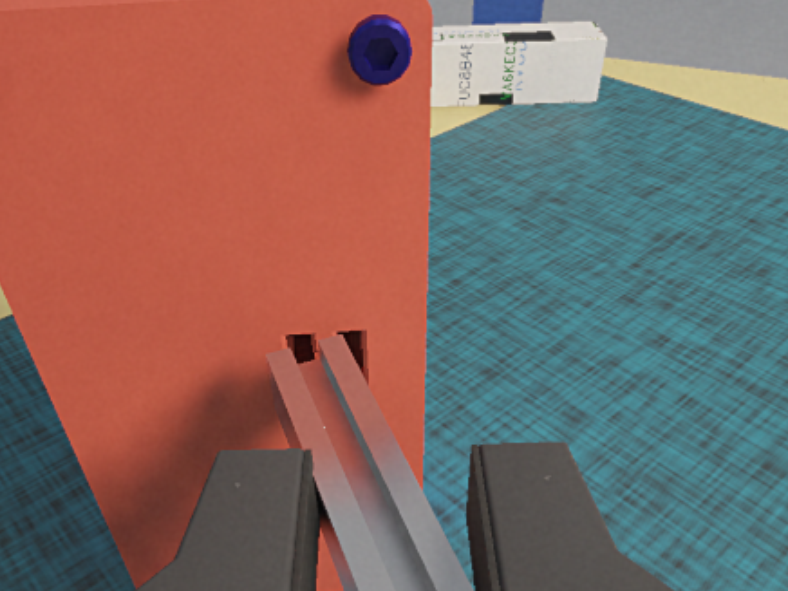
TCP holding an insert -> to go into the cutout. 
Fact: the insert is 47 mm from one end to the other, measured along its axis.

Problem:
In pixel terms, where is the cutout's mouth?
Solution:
(326, 364)

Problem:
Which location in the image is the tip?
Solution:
(306, 371)

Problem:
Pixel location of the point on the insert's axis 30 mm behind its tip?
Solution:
(388, 556)

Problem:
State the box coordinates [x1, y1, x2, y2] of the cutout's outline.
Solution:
[286, 333, 364, 394]

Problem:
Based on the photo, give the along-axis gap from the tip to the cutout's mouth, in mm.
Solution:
4 mm

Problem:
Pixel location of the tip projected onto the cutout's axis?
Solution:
(327, 385)

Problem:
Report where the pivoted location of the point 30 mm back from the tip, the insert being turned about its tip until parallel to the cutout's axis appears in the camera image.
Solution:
(309, 561)

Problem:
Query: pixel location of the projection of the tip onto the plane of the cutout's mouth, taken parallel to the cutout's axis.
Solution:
(306, 350)

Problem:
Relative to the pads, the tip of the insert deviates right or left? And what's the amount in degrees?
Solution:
Left, 20 degrees

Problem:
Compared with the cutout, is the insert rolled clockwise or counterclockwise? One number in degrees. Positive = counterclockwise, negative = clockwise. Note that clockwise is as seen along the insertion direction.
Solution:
0

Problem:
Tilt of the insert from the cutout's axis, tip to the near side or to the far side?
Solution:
Near side

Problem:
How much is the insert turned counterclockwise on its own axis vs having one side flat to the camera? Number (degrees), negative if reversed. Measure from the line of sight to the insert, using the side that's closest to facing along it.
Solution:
-12

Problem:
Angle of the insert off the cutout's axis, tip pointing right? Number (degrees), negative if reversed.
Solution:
-16

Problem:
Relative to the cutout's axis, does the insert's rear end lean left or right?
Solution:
Right

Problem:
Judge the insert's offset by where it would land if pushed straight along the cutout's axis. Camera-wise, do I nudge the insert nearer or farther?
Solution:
farther

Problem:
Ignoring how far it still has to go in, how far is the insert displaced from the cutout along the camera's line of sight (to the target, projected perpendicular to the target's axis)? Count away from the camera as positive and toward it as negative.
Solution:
-3 mm
